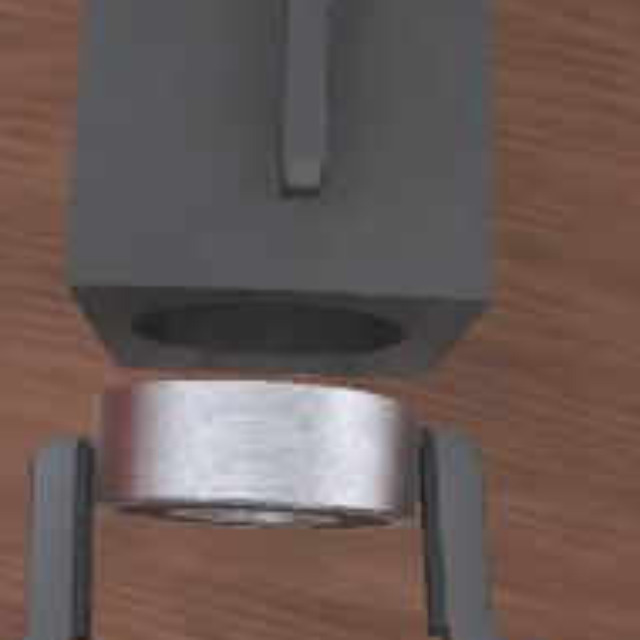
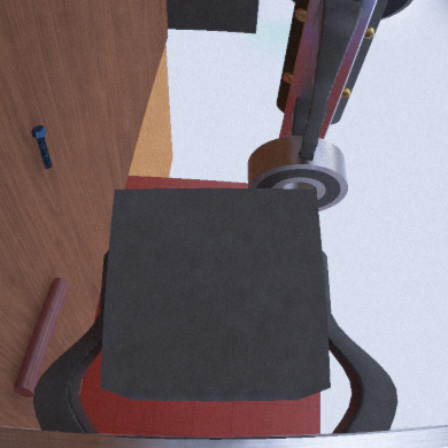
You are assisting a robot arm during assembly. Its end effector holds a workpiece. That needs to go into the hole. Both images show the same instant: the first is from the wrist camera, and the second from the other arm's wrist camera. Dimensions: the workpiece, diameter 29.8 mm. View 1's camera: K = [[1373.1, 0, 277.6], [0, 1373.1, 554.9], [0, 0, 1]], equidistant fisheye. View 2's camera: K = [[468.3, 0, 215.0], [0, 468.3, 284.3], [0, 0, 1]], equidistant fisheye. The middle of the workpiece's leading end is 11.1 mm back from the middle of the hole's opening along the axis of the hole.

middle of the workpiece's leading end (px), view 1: (258, 408)
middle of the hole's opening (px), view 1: (267, 331)
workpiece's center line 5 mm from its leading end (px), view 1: (256, 462)
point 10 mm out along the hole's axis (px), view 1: (264, 423)
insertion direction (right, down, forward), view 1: [0.03, -1.00, 0.03]
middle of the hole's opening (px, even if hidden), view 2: (229, 224)
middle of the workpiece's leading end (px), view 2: (298, 191)
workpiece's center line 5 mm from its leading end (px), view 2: (297, 177)
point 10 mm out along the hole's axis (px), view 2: (228, 193)
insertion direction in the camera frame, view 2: [0.00, 0.95, -0.30]
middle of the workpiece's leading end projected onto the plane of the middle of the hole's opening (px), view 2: (300, 225)
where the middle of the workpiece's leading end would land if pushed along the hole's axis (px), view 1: (263, 290)
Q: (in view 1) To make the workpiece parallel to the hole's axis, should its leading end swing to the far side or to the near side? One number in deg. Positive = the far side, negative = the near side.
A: -1
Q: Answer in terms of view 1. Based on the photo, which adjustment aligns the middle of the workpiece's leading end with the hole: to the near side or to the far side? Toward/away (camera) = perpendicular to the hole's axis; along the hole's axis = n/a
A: far side
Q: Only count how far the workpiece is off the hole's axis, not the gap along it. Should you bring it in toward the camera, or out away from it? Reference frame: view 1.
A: Out away from it
